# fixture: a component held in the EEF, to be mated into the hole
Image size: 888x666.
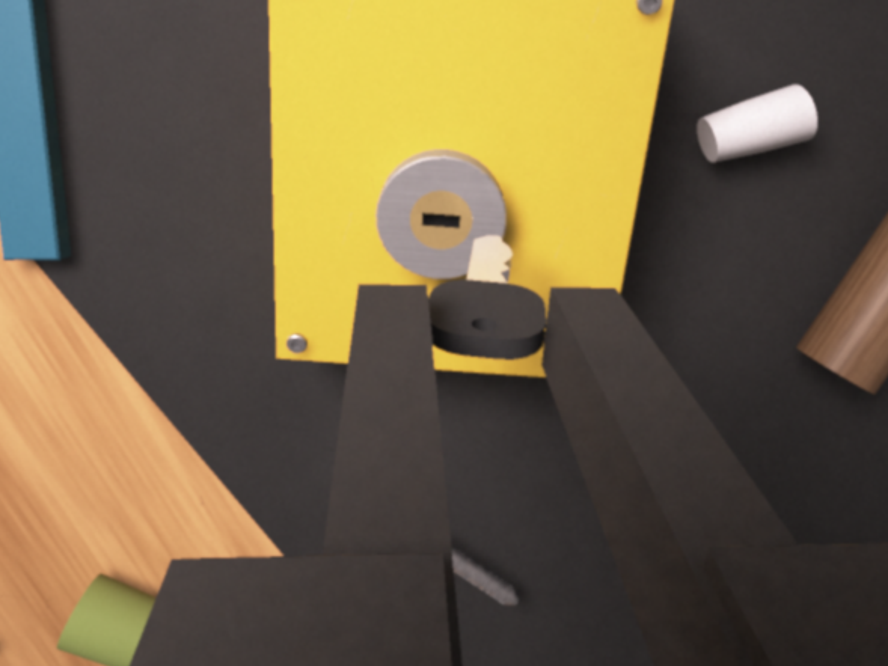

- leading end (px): (493, 241)
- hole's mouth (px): (441, 220)
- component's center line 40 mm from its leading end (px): (483, 336)
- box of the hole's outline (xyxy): [421, 212, 460, 228]
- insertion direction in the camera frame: [0.01, -0.35, 0.94]
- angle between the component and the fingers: 10°
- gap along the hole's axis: 8.7 mm
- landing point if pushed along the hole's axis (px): (492, 227)
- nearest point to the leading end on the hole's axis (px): (440, 234)
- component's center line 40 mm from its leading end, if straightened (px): (506, 336)

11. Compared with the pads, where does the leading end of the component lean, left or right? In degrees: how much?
right, 10°

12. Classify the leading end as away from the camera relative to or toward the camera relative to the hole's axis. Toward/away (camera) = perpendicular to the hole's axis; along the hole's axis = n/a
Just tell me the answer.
away

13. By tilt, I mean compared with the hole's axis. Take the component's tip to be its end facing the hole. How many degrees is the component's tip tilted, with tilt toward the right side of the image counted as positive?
5°

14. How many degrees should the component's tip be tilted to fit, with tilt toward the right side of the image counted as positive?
-5°
